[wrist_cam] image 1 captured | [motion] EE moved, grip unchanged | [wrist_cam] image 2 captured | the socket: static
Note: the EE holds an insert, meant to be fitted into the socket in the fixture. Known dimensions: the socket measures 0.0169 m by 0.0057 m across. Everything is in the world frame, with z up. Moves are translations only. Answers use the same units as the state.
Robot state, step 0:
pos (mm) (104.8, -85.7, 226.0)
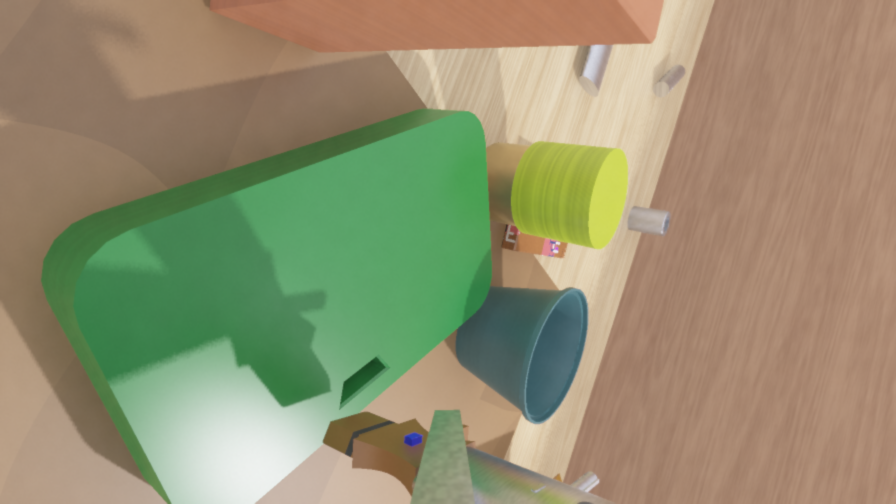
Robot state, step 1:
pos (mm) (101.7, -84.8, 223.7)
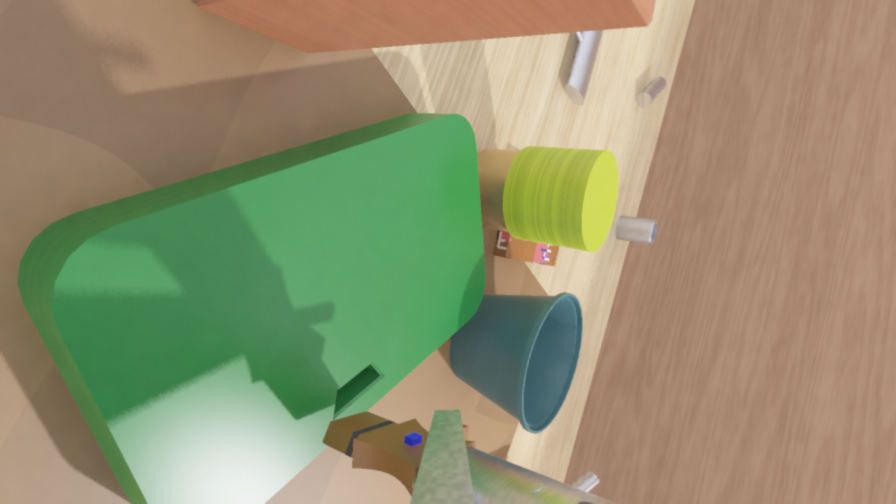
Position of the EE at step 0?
(104.8, -85.7, 226.0)
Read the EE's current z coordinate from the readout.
223.7
